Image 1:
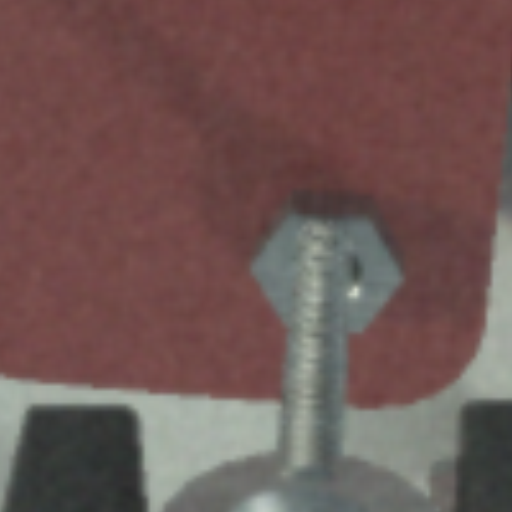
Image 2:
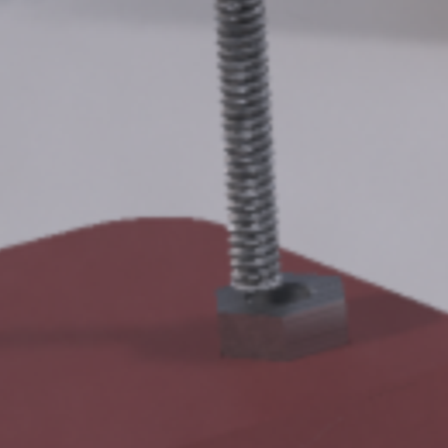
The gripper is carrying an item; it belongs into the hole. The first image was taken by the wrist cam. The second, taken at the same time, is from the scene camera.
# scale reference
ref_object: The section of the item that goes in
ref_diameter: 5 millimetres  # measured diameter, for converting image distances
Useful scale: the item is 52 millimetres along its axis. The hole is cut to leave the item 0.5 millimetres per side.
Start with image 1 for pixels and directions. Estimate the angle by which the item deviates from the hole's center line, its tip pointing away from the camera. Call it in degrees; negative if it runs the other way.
-1
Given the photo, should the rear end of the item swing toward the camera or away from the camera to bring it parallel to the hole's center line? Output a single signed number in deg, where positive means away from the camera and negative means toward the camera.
-1
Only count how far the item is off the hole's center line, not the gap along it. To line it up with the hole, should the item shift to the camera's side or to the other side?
the other side
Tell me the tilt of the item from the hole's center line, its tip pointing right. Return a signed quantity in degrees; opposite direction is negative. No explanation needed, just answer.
-1
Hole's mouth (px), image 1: (326, 274)
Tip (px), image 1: (324, 240)
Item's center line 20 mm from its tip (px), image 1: (315, 371)
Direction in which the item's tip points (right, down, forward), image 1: [0.02, -0.38, 0.93]
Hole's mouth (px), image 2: (279, 294)
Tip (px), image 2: (256, 284)
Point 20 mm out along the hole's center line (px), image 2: (260, 93)
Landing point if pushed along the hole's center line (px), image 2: (256, 286)
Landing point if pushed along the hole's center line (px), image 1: (325, 238)
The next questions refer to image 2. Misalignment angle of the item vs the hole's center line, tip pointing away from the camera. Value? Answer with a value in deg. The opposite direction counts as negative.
0
